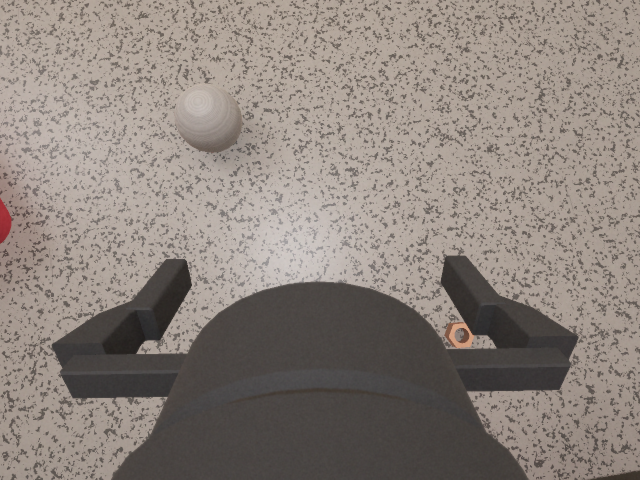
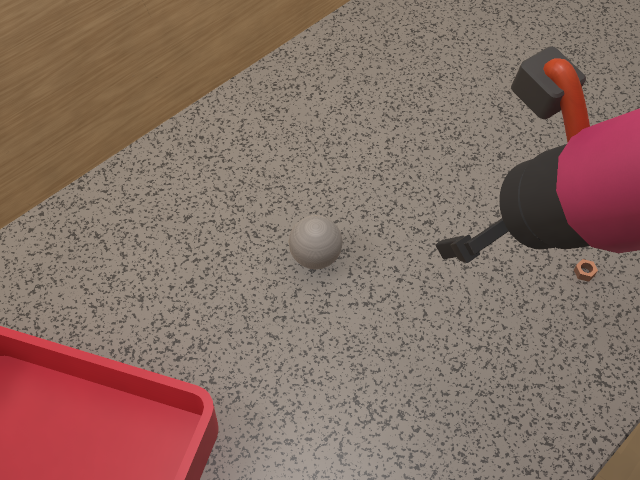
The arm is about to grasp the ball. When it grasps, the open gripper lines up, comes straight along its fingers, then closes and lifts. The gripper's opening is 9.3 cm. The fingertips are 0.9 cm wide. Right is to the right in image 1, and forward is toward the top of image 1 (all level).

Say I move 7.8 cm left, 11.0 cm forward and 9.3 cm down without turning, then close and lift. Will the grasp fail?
No
